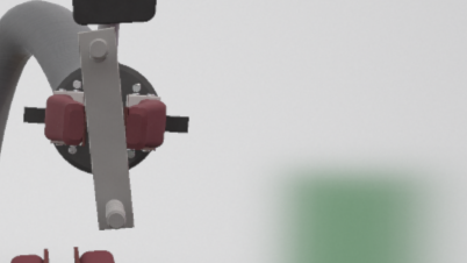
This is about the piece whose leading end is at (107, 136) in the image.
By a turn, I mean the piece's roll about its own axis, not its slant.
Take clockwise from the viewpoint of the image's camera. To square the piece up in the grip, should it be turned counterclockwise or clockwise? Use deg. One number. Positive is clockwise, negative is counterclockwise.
10
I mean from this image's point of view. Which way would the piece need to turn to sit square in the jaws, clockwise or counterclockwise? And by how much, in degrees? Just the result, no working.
Clockwise, 10 degrees
